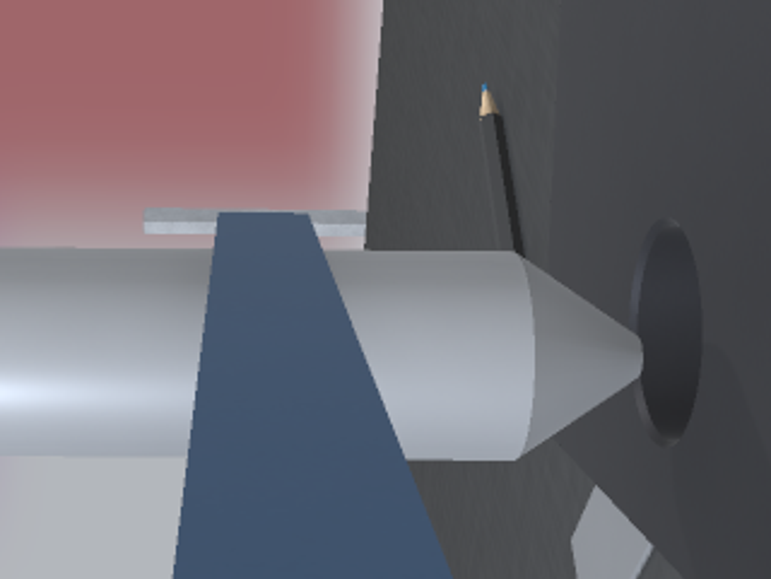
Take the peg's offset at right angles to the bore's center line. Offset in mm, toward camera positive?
5.4 mm
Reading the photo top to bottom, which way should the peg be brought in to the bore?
Toward the top
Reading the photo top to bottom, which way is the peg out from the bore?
Toward the bottom
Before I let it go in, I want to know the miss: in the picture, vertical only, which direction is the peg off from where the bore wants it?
Down
